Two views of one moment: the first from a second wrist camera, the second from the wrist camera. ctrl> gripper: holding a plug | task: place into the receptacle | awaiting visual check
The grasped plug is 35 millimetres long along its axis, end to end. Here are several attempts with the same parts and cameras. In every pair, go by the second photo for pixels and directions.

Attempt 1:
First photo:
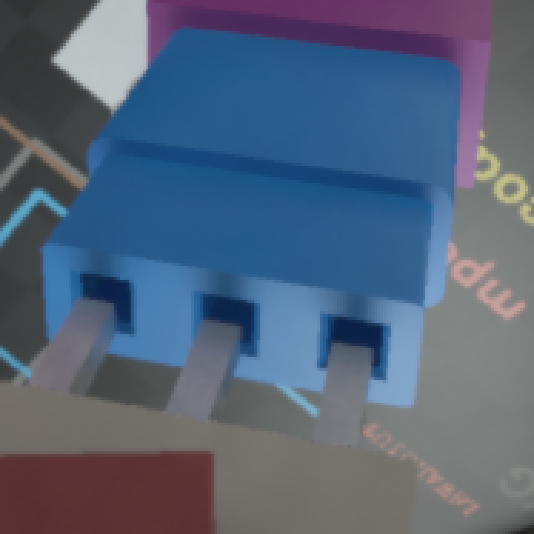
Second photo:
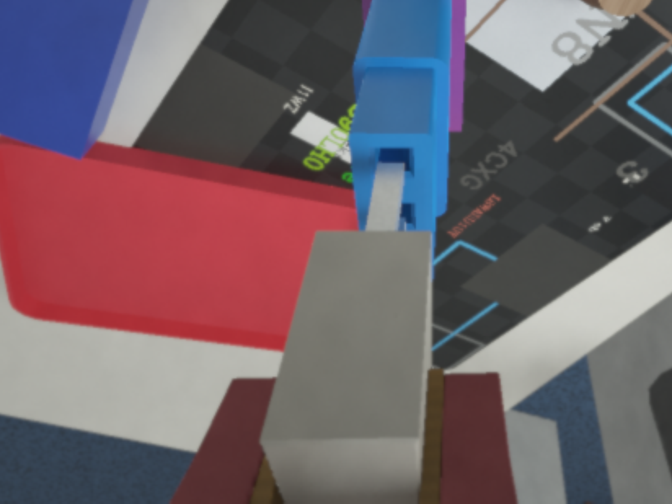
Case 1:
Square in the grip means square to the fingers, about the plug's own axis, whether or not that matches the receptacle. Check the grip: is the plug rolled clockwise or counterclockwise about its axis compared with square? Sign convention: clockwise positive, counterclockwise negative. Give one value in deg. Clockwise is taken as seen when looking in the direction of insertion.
1
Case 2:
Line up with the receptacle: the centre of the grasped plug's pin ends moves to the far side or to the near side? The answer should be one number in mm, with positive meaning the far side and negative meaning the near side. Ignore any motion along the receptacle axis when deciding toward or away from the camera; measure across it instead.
0
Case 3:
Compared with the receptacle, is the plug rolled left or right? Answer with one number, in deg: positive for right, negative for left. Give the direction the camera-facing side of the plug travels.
0
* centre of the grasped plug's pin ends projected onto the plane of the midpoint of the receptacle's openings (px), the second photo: (395, 216)
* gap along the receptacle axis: 2 mm

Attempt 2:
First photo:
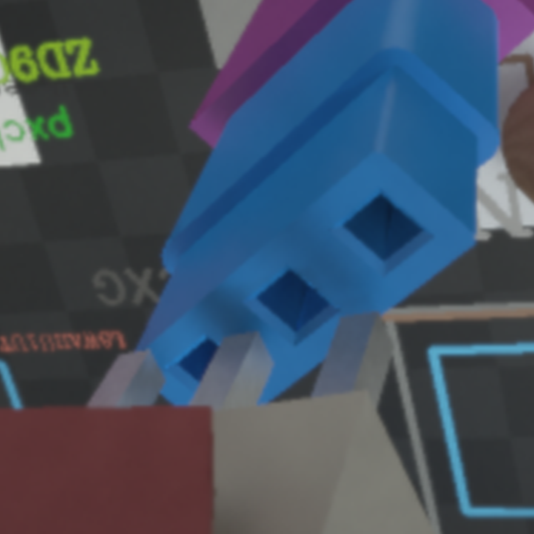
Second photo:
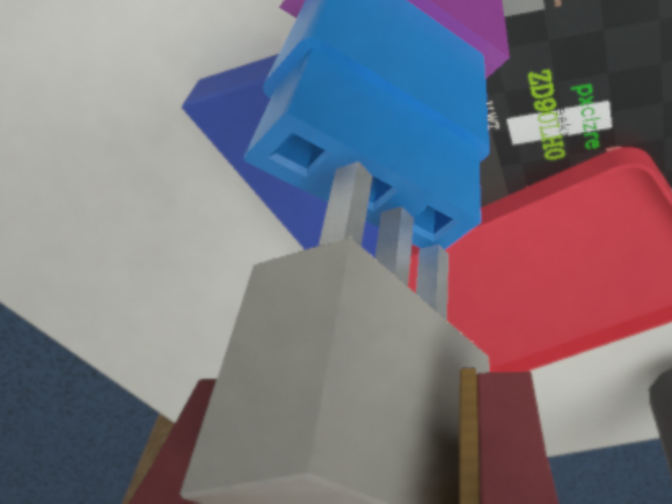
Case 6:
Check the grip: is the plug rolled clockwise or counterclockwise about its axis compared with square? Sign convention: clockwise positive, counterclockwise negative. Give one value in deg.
-26
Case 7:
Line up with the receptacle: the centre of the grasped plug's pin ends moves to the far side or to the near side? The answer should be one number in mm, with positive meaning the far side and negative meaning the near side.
-3
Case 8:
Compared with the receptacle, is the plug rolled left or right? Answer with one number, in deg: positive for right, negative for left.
24
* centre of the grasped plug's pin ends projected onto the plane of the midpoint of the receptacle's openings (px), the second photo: (398, 207)
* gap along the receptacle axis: 2 mm

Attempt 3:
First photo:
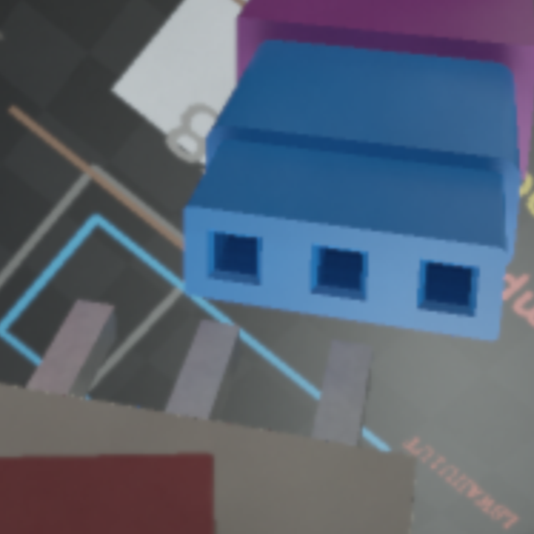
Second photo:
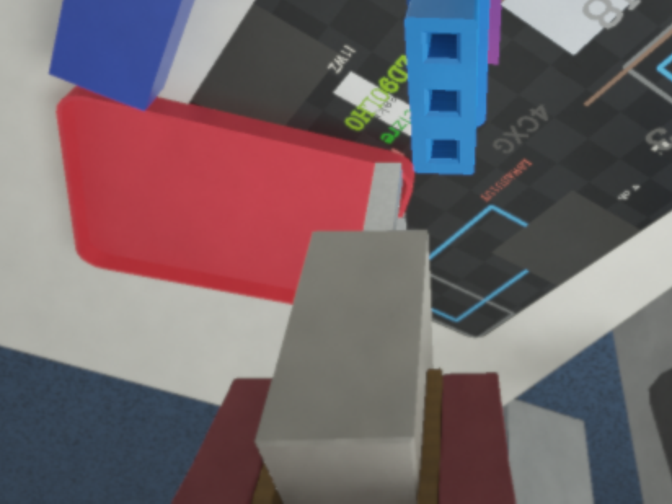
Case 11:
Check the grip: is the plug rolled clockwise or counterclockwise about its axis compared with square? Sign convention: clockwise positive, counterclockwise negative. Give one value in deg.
0
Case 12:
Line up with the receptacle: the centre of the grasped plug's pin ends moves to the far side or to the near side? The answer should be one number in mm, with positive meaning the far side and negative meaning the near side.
-9
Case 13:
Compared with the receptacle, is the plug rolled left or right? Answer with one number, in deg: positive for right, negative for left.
0
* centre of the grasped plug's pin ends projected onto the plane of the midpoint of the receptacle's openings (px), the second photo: (411, 135)
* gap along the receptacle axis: 19 mm

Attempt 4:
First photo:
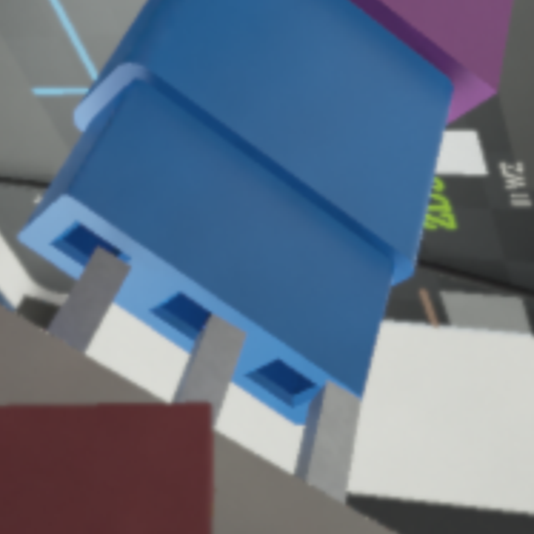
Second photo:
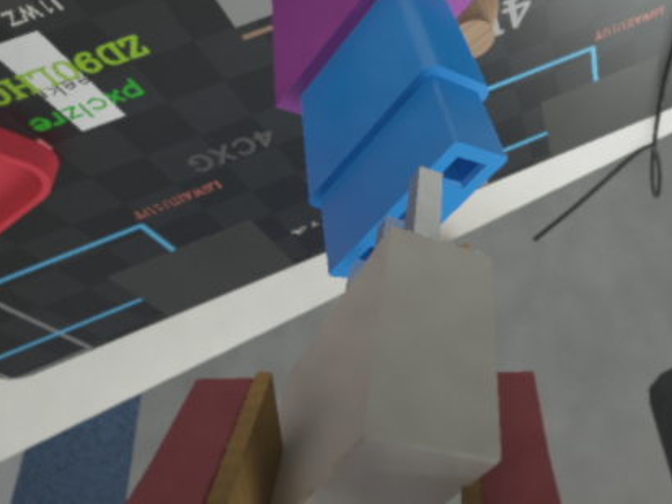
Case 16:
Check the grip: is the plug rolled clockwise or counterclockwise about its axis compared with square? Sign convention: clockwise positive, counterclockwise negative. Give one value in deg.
27
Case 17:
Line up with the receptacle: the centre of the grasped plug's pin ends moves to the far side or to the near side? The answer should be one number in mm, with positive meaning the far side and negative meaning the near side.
5
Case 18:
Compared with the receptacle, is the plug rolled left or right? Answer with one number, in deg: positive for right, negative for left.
-12
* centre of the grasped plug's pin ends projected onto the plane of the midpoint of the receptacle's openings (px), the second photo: (388, 208)
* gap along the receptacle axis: 3 mm

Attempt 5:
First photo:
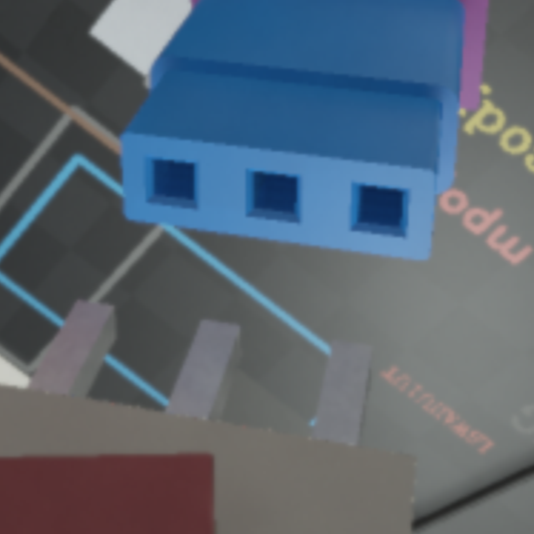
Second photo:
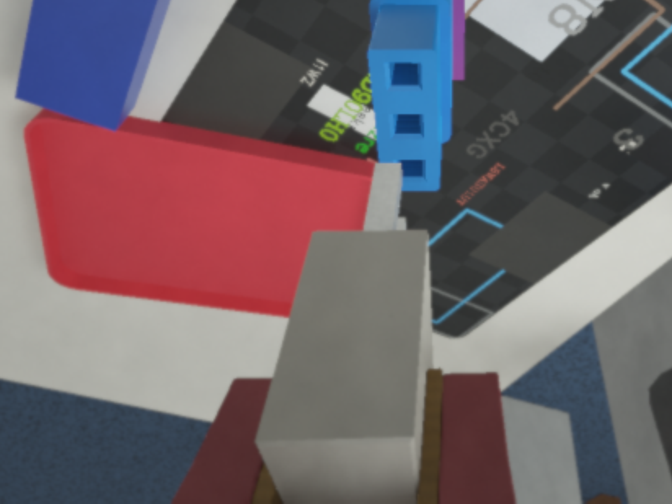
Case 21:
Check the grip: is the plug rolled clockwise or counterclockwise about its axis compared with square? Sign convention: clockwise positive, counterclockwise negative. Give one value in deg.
0
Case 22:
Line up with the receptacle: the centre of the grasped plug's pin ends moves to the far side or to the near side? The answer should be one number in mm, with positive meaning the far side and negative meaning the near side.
0
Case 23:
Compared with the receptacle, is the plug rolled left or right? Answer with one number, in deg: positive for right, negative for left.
0
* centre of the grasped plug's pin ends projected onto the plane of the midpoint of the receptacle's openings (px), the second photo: (406, 126)
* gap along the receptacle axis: 22 mm

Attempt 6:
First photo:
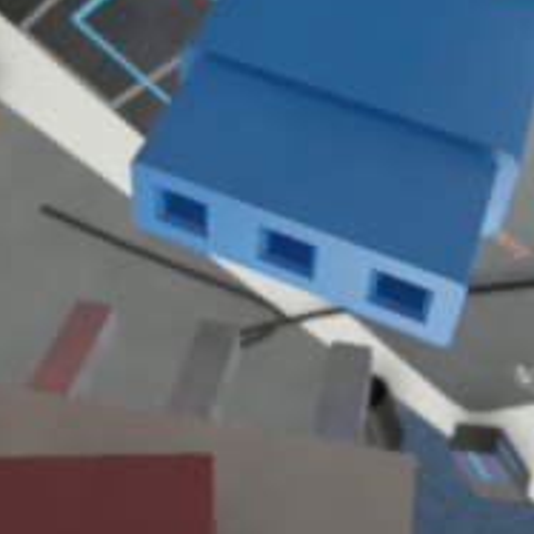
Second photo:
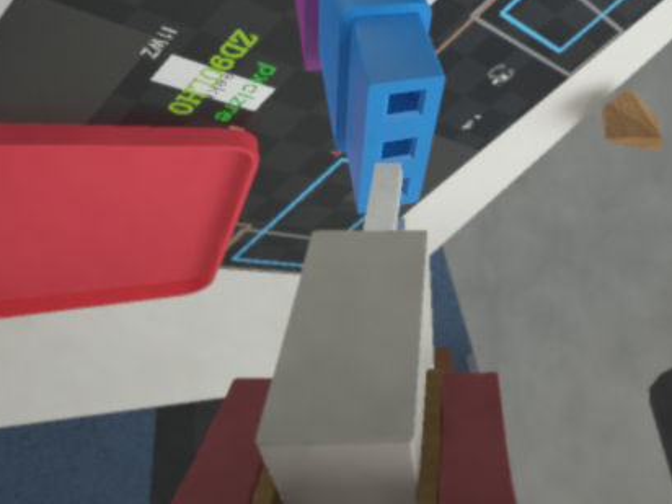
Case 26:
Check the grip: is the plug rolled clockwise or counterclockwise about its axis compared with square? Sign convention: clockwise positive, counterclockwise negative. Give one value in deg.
0
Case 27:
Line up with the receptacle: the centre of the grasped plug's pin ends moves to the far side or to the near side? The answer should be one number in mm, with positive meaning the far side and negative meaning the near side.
-1
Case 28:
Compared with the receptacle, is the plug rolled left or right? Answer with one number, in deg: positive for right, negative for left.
-8
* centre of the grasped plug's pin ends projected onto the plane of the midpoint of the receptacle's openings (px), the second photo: (379, 160)
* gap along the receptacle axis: 12 mm
